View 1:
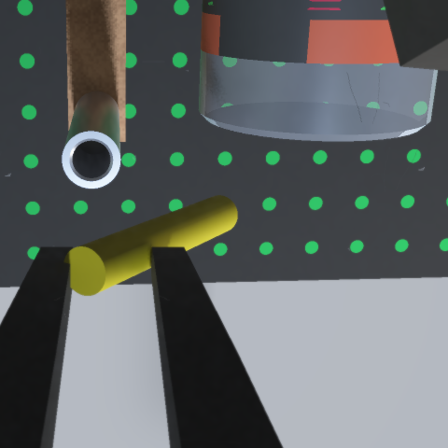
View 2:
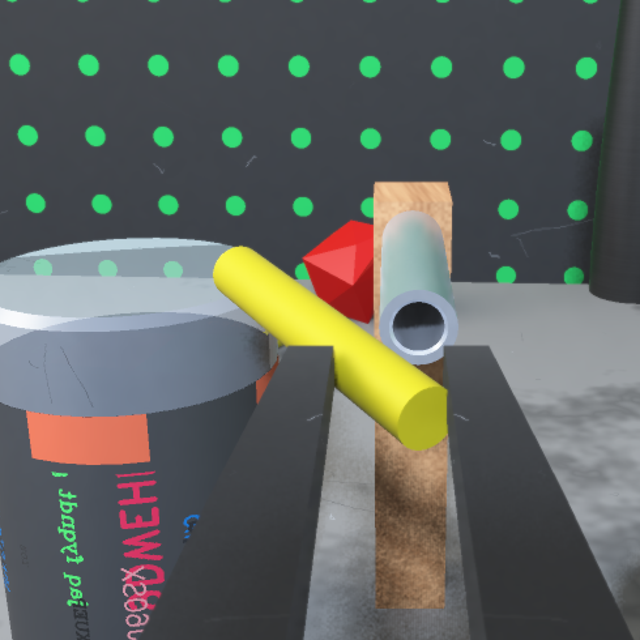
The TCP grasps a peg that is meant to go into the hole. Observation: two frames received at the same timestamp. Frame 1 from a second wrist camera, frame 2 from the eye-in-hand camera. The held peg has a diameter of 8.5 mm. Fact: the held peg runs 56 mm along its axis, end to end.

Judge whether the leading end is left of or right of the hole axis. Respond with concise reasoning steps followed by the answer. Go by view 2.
Leading end at x=237, y=271, hole at x=418, y=327
Gap along the axis ≈ 5.0 mm
Pushed straight in, it lands at x=241, y=263
Its miss has a component of 185.2 px left
Scale that way ≈ 6.02 px/mm
Offset = 185.2 / 6.02 = 30.8 mm
Answer: left
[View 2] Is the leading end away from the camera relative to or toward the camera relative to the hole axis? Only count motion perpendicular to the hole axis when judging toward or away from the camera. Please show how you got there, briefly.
View 2: leading end at x=237, y=271, hole at x=418, y=327
View 1: leading end at x=220, y=213, hole at x=91, y=160
Let g be the gap along the axis, d the offset away from view 2's camera, and s the offset to the right in view 2
s ≈ -30.8 mm
In view 2 it looks -11.0 mm out along the axis: 0.33 g + 0.91 d + 0.24 s = -11.0
In view 1 it looks 8.4 mm out along the axis: 0.24 g - 0.97 d - 0.06 s = 8.4
Solving: g = 4.6 mm, d = -5.6 mm
Answer: toward
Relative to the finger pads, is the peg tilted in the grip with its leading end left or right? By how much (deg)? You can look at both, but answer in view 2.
31° left
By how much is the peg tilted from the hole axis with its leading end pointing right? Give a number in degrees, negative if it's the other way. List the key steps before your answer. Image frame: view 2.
Leading end at x=237, y=271
50 mm back along its center line: x=402, y=399
If it were straight, that would be at x=181, y=390
The difference has a component of 218.1 px right
At about 8.27 px/mm, that's 218.1 / 8.27 = 26.4 mm
Its tail end leans asin(26.4 / 50) = 32° that way, so its leading end points left
Answer: -32
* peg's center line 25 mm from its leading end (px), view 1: x=169, y=235
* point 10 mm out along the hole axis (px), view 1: x=89, y=171
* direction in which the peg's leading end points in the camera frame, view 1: [0.52, -0.21, 0.83]
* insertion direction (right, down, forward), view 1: [0.00, -0.35, 0.94]
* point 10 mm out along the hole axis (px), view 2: x=420, y=348
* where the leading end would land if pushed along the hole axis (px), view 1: x=217, y=207
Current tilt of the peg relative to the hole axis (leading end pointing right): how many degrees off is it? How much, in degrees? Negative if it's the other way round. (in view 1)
30
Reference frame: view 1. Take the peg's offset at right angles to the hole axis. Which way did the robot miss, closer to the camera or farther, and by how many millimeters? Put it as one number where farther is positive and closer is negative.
+16.6 mm
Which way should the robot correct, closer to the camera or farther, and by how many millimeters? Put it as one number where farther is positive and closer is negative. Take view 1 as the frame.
-16.6 mm
